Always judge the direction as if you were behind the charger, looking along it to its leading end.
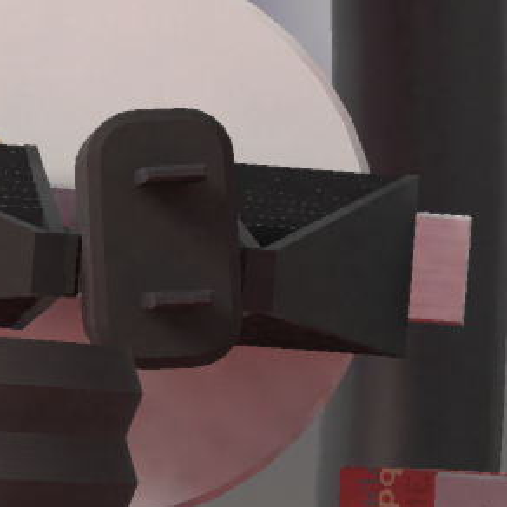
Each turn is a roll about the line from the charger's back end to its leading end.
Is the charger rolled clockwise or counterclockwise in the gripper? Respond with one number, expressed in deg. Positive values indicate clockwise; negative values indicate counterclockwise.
+7

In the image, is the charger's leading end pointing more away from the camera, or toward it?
Toward
